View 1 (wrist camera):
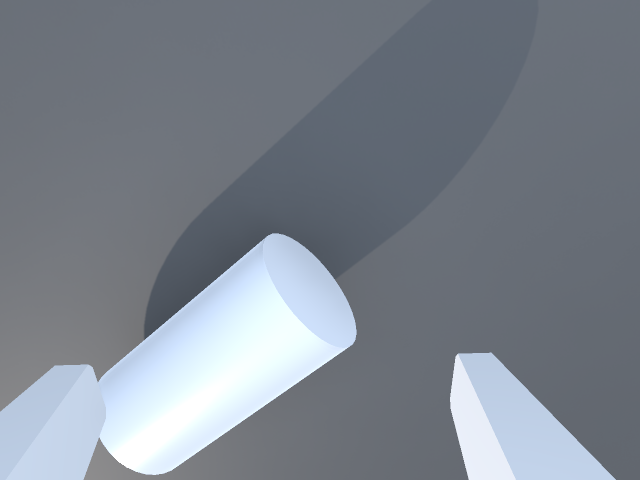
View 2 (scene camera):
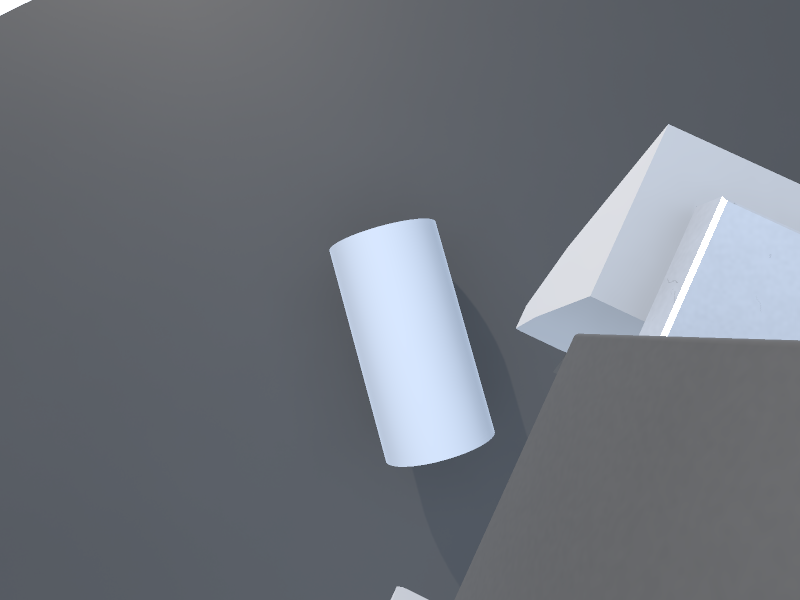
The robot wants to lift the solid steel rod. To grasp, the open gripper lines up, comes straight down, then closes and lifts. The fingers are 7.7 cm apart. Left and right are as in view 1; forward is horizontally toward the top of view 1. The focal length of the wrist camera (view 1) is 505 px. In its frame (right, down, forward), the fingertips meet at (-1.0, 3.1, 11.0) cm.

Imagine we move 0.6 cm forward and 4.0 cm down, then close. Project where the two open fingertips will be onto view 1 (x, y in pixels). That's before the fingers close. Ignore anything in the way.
(148, 266) and (421, 257)

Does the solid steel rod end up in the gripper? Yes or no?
No

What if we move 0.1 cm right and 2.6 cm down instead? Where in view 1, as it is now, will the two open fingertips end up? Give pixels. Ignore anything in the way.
(140, 314) and (433, 306)

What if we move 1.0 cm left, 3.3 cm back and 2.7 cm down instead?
(124, 402) and (384, 394)

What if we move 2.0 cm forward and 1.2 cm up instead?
(50, 358) and (483, 345)

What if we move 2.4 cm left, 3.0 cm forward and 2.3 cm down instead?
(3, 219) and (339, 208)

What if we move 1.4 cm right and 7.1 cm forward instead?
(96, 44) and (608, 28)

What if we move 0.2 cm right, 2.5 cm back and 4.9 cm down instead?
(178, 332) and (413, 325)
